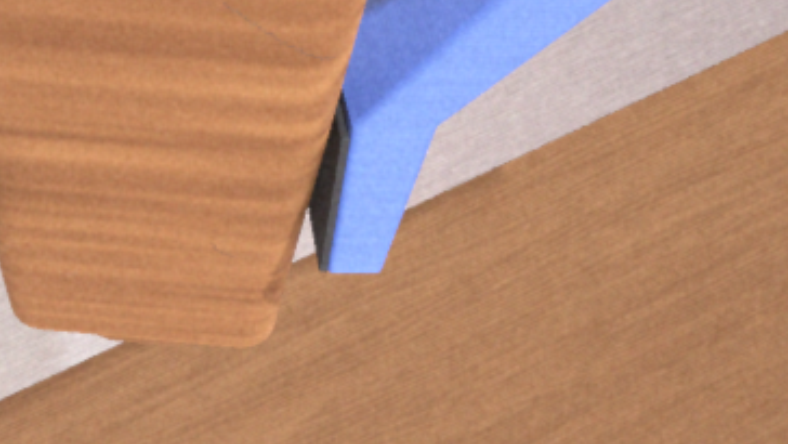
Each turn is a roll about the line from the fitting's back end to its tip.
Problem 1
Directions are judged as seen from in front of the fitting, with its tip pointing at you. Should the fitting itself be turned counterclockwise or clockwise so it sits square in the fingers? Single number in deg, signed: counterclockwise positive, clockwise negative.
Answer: -6

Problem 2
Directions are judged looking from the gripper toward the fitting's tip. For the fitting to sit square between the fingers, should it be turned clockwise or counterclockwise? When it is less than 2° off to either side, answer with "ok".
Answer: counterclockwise
